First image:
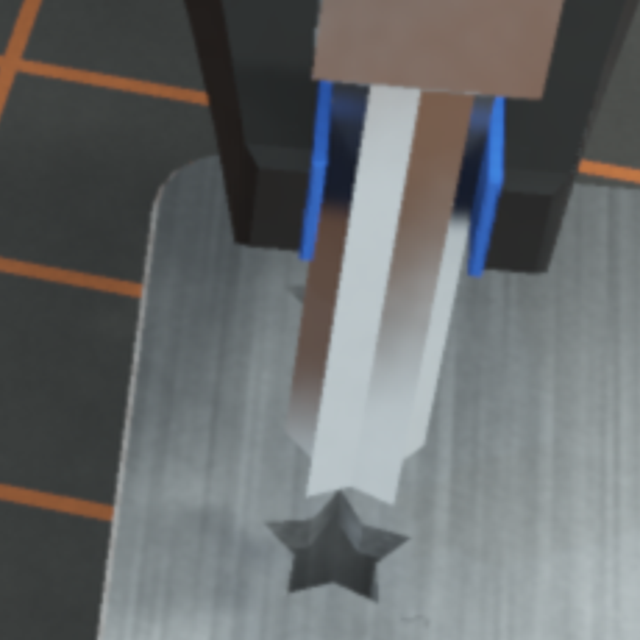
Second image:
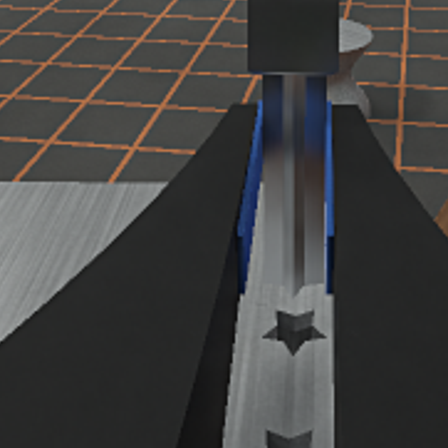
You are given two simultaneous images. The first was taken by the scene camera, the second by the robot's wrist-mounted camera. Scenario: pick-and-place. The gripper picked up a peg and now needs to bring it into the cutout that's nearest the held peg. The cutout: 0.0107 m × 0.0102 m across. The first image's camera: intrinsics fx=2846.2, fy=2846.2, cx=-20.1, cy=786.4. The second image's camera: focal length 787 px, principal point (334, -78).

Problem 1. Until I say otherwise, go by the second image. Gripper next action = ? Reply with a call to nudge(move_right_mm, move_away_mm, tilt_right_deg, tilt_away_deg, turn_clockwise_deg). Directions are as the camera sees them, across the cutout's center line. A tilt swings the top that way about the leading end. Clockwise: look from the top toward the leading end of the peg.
nudge(0.0, 0.0, 0, 0, 0)
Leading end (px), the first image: (353, 455)
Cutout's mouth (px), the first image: (335, 548)
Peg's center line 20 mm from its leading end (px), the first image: (389, 247)
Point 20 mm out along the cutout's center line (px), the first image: (369, 358)
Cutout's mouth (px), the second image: (294, 329)
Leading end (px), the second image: (294, 276)
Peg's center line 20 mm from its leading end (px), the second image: (294, 165)
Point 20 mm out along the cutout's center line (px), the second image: (294, 223)
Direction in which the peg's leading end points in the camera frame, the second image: [-0.02, 0.97, 0.25]
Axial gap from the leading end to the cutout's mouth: 10.2 mm
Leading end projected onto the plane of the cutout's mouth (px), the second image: (294, 329)
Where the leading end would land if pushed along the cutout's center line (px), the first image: (336, 548)
